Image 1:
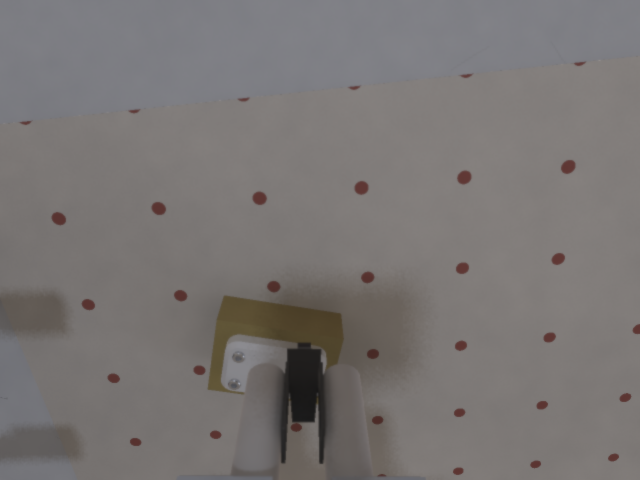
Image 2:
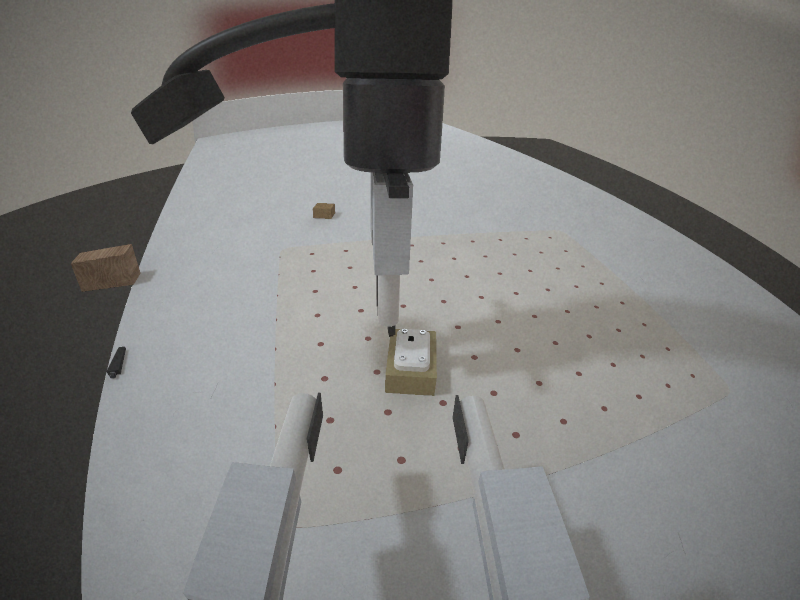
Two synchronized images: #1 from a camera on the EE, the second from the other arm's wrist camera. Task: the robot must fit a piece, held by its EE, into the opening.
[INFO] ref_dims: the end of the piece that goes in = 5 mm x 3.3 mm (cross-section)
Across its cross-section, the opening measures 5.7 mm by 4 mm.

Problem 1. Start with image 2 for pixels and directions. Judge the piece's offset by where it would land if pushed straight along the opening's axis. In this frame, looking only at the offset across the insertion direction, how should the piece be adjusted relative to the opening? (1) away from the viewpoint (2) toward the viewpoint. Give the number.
2
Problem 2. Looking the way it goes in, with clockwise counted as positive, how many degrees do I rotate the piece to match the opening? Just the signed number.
+9.5
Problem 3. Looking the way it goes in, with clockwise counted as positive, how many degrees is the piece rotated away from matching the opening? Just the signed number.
-9.5
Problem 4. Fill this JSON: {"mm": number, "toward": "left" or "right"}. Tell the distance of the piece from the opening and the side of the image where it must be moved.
{"mm": 15, "toward": "right"}
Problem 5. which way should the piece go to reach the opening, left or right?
right
